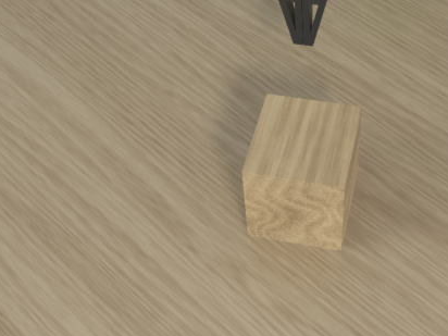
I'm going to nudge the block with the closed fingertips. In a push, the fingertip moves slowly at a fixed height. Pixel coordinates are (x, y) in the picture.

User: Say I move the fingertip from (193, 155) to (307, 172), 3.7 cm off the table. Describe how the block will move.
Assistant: It slides, and turns counterclockwise by about 35° (seen from above).
